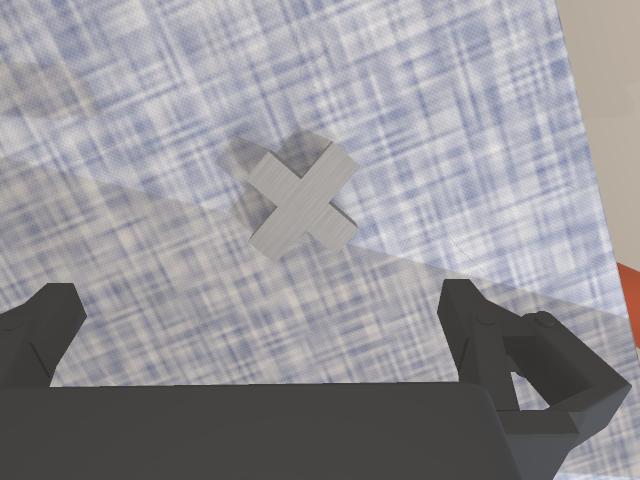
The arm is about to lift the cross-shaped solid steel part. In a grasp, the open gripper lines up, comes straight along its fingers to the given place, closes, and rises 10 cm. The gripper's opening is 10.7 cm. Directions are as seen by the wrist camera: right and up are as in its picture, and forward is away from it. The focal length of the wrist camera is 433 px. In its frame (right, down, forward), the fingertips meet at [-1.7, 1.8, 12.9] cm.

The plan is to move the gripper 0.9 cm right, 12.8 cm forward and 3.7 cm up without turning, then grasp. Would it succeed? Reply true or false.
true

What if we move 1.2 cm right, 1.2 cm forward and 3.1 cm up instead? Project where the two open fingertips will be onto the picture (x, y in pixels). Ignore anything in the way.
[138, 200] and [465, 197]
